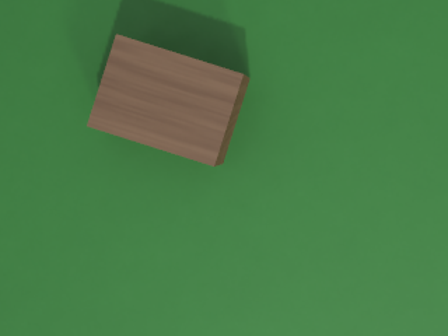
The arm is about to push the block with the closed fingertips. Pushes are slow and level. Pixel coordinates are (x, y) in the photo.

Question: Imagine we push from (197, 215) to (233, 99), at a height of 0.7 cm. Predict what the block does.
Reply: It slides, and turns counterclockwise by about 45° (seen from above).
